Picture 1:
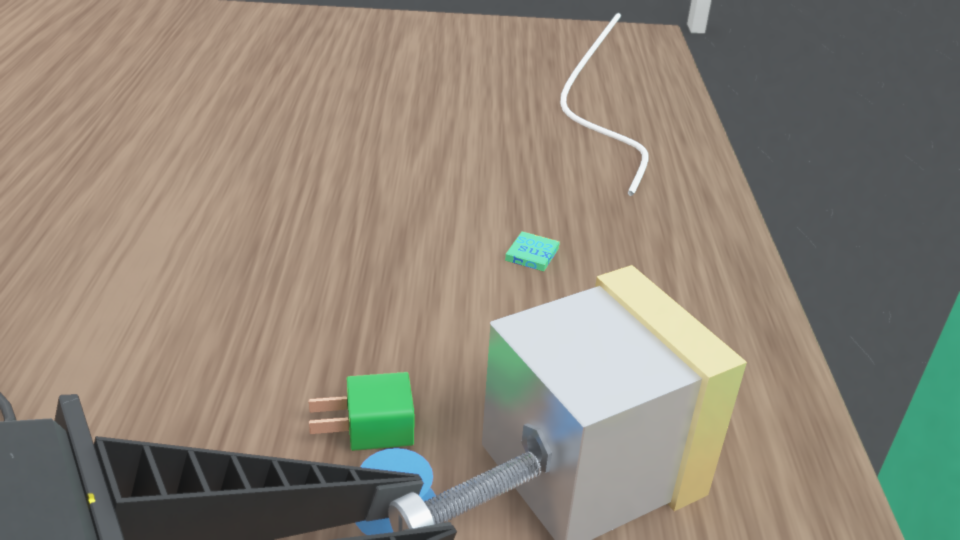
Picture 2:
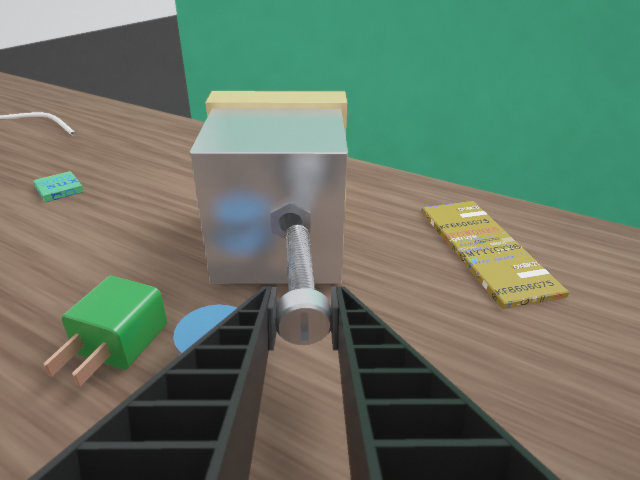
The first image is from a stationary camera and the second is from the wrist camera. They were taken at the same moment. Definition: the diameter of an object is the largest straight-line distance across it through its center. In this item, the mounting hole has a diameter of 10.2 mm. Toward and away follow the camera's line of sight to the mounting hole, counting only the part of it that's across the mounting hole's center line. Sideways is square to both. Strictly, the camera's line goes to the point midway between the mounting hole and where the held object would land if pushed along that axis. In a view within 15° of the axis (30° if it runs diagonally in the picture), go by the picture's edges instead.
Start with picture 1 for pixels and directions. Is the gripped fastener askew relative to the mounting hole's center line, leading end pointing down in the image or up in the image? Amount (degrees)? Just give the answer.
3° up
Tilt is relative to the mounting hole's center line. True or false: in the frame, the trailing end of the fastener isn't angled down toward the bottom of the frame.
False
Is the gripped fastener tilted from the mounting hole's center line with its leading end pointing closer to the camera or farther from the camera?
Farther
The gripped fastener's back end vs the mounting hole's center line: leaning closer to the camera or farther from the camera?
Closer
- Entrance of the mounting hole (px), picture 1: (534, 448)
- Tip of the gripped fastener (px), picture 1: (533, 463)
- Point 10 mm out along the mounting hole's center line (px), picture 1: (511, 458)
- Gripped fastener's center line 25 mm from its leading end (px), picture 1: (477, 491)
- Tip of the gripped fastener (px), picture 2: (297, 233)
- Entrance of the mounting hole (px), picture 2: (290, 223)
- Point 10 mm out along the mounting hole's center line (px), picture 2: (289, 235)
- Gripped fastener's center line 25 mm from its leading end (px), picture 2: (300, 269)
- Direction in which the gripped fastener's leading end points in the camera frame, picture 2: [-0.08, -0.56, 0.83]
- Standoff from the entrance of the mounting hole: 0.0019 m
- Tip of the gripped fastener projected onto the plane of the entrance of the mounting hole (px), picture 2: (297, 231)
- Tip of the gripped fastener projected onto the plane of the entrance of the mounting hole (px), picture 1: (537, 461)
